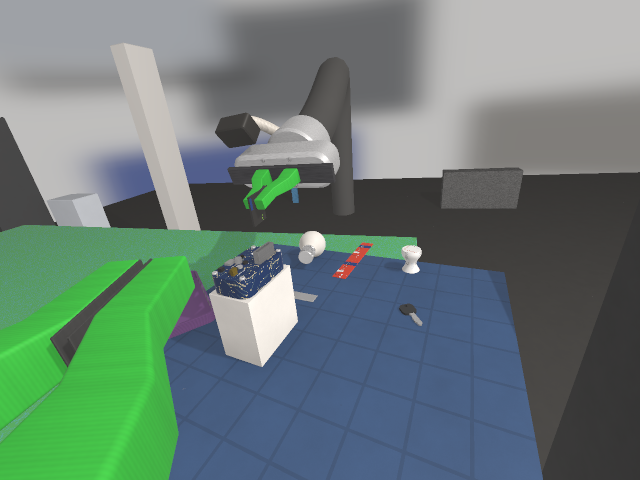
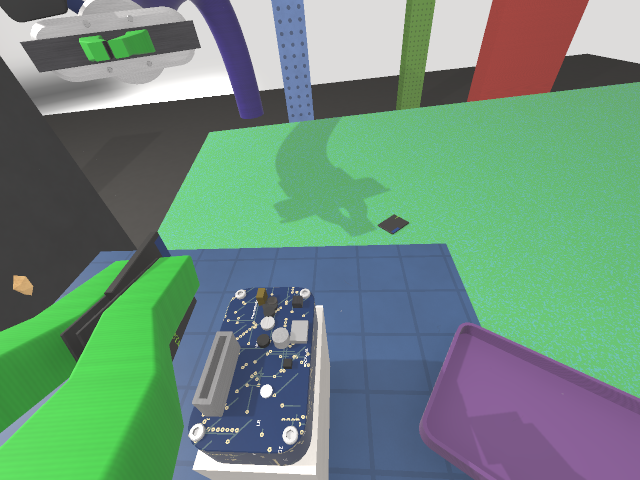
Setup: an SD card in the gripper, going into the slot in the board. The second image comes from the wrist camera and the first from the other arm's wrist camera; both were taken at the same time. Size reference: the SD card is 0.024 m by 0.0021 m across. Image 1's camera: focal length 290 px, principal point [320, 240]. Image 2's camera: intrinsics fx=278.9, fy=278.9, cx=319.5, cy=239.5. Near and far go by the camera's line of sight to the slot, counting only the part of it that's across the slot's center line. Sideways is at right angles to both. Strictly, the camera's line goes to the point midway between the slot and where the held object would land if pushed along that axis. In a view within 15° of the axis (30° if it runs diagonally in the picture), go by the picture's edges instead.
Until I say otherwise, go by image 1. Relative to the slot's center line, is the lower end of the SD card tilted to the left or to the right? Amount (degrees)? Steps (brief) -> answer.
Lower end at [260, 222]
30 mm back along its center line: [254, 195]
If it were straight, that would be at [255, 194]
The difference has a component of 0.6 px to the left
At about 1.0 px/mm, that's 0.6 / 1.0 = 0.6 mm
Its top leans asin(0.6 / 30) = 1° that way, so its lower end points to the right
Answer: 1° right

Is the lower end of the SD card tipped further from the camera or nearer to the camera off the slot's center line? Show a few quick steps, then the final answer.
If it were straight, the SD card would be seen about 72° from end-on
It's seen about 68° from end-on
Its top leans 72 - 68 = 4° nearer to the camera, so its lower end points further from the camera
Answer: Further

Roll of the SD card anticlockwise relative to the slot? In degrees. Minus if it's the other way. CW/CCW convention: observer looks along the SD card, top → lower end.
5

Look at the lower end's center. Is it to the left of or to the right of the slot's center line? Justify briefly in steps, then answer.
Lower end at [260, 222], slot at [263, 247]
Gap along the axis ≈ 28.2 mm
Pushed straight in, it lands at [264, 246]
Its miss has a component of 1.2 px to the right
Scale that way ≈ 0.93 px/mm
Offset = 1.2 / 0.93 = 1.3 mm
Answer: Right

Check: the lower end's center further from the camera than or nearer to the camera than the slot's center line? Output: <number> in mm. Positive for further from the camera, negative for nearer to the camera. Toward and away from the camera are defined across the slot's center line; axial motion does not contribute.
0.5
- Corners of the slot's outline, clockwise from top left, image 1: [255, 251], [268, 242], [270, 242], [257, 252]
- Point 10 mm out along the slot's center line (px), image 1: [261, 238]
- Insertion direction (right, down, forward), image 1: [0.09, 0.92, 0.39]
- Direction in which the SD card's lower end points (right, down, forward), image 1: [0.09, 0.88, 0.46]
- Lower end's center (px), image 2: [182, 329]
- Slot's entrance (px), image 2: [213, 364]
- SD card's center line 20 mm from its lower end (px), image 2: [154, 289]
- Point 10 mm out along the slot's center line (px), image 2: [205, 352]
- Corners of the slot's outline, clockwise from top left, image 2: [219, 335], [226, 335], [207, 398], [198, 398]
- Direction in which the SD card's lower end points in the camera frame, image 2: [0.10, 0.79, 0.61]
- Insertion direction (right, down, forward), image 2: [0.08, 0.74, 0.66]
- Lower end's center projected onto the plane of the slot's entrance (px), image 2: [211, 367]
